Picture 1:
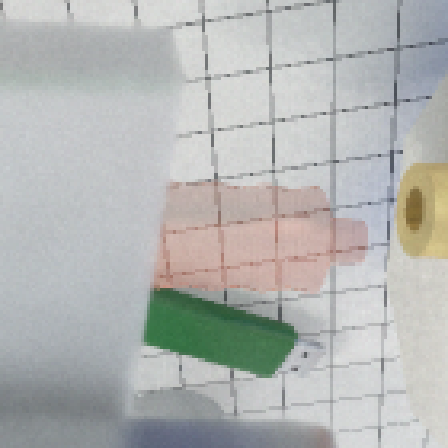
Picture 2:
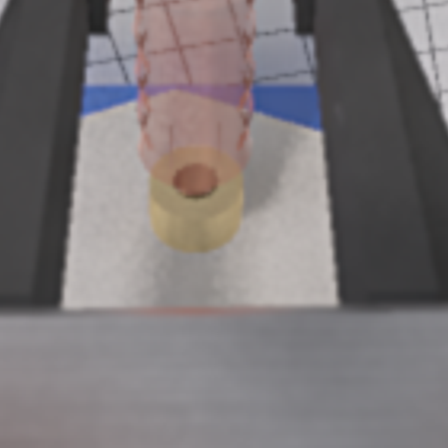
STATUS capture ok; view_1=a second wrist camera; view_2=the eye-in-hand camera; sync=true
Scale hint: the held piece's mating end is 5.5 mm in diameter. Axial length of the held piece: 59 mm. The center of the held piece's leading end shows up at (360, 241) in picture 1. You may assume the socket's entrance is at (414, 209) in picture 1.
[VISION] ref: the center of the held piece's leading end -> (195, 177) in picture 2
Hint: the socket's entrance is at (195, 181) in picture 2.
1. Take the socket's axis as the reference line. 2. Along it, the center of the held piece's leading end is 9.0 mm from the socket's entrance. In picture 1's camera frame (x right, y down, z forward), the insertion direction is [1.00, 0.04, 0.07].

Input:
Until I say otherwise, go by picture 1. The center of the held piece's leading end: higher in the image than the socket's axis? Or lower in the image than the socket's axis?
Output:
lower
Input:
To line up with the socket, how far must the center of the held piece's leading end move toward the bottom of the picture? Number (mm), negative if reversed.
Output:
-4.2
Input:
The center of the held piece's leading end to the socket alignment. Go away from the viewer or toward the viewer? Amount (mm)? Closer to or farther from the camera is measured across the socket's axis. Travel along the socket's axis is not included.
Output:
5.6 mm away
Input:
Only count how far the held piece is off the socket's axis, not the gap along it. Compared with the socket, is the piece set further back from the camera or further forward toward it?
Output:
Further forward
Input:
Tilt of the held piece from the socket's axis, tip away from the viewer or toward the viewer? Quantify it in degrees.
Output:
0°
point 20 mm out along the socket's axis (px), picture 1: (259, 203)
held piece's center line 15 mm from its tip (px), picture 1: (238, 237)
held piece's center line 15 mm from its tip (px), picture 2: (194, 88)
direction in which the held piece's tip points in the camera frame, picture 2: [-0.03, 0.79, 0.61]
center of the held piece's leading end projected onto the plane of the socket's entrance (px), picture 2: (195, 225)
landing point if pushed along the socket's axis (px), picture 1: (432, 244)
